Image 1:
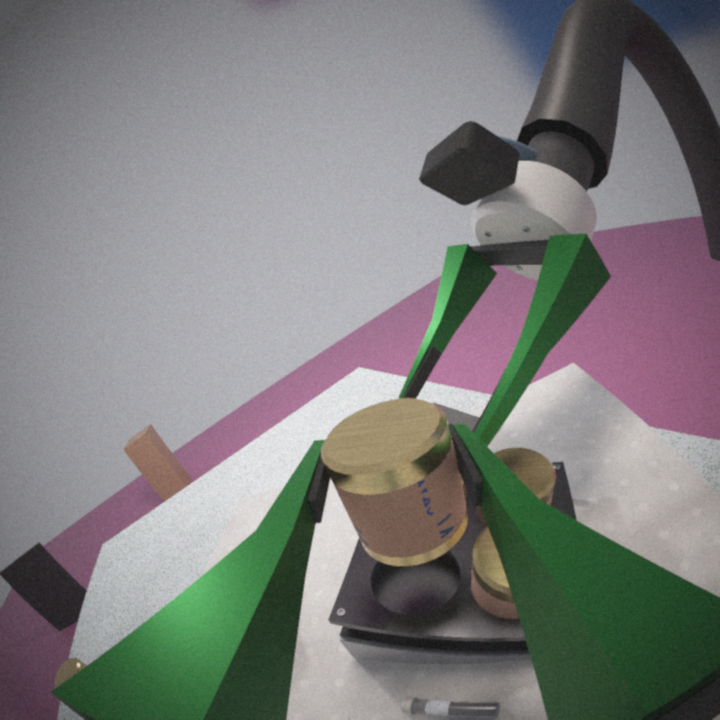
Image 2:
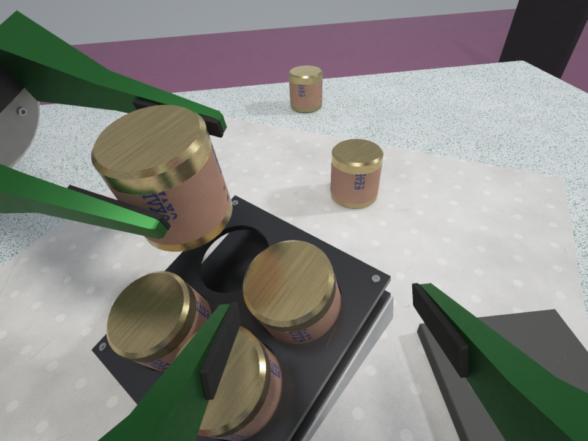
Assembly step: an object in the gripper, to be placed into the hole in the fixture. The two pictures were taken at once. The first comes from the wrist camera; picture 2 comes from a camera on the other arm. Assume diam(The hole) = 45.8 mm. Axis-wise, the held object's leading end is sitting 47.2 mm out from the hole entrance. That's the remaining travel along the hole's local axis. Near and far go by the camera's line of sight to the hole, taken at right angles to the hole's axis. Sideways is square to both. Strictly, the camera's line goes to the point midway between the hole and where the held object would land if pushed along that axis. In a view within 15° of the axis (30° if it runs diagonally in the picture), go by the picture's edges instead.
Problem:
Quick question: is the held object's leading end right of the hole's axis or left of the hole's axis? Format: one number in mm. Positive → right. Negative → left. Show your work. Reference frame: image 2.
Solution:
Leading end at (188, 216), hole at (232, 257)
Gap along the axis ≈ 47.2 mm
Pushed straight in, it lands at (225, 261)
Its miss has a component of 8.4 px left
Scale that way ≈ 1.71 px/mm
Offset = 8.4 / 1.71 = 4.9 mm
So: -4.9
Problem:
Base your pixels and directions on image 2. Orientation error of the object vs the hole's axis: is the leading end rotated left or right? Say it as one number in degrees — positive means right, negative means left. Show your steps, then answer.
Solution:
Leading end at (188, 216)
30 mm back along its center line: (165, 171)
If it were straight, that would be at (155, 175)
The difference has a component of 10.7 px right
At about 2.43 px/mm, that's 10.7 / 2.43 = 4.4 mm
Its tail end leans asin(4.4 / 30) = 8° that way, so its leading end points left
So: -8
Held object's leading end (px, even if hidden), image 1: (414, 525)
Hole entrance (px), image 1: (415, 575)
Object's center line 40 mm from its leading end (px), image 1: (388, 449)
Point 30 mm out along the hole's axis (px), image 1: (408, 544)
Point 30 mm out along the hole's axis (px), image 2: (212, 230)
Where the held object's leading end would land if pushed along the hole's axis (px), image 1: (423, 580)
